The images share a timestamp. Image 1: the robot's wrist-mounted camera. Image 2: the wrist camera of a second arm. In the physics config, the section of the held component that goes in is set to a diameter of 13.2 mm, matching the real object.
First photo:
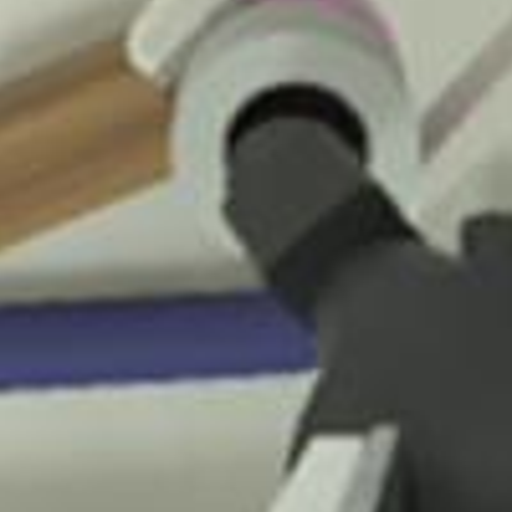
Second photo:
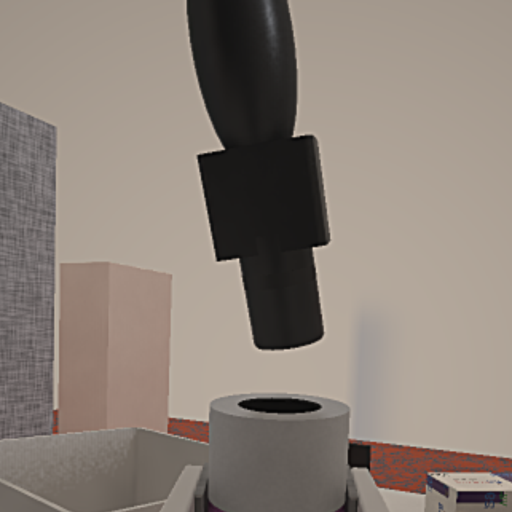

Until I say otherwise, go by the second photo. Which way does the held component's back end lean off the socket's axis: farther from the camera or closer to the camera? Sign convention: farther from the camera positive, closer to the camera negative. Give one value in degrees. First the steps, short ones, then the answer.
If it were straight, the held component would be seen about 85° from end-on
It's seen about 77° from end-on
Its back end leans 85 - 77 = 8° closer to the camera, so its tip points farther from the camera
Final answer: -8
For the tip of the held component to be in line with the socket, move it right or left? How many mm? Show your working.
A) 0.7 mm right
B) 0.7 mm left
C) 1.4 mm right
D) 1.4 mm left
Tip at (289, 341), socket at (279, 405)
Gap along the axis ≈ 12.1 mm
Pushed straight in, it lands at (287, 405)
Its miss has a component of 7.4 px right
Scale that way ≈ 5.31 px/mm
Offset = 7.4 / 5.31 = 1.4 mm
Final answer: D
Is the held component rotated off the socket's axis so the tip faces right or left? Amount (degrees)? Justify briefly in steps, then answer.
Tip at (289, 341)
50 mm back along its center line: (242, 40)
If it were straight, that would be at (299, 51)
The difference has a component of 56.3 px left
At about 6.01 px/mm, that's 56.3 / 6.01 = 9.4 mm
Its back end leans asin(9.4 / 50) = 11° that way, so its tip points right
Final answer: 11° right
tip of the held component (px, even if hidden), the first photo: (287, 177)
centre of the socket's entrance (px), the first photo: (297, 151)
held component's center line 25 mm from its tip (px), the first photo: (354, 264)
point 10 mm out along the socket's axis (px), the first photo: (297, 179)
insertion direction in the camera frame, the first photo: [-0.20, -0.32, 0.93]
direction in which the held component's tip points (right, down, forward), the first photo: [-0.42, -0.33, 0.85]
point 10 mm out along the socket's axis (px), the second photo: (281, 352)
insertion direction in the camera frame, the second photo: [-0.04, 0.99, 0.15]
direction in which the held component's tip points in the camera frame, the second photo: [0.15, 0.95, 0.29]
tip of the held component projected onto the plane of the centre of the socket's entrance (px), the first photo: (287, 143)
